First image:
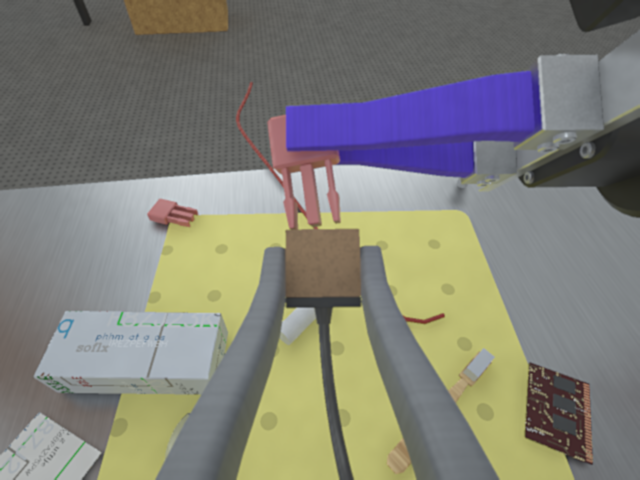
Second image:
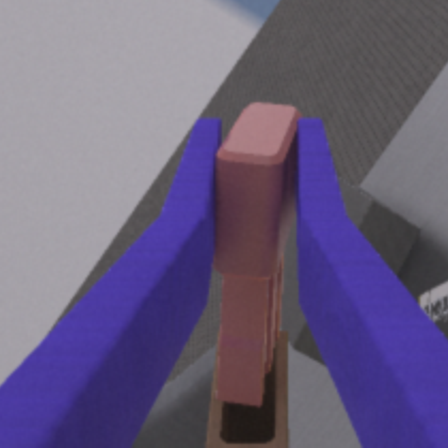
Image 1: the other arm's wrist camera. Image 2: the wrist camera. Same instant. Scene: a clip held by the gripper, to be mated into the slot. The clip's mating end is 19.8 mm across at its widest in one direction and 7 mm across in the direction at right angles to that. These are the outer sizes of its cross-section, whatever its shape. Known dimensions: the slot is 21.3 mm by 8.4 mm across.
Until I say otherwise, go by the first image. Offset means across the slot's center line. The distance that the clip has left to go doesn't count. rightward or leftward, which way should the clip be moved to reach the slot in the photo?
rightward

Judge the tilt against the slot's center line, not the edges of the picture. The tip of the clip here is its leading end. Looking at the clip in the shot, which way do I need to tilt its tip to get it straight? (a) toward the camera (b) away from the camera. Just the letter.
b

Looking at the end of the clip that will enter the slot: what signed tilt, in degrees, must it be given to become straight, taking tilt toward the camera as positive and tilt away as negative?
-2°

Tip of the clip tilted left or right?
Right
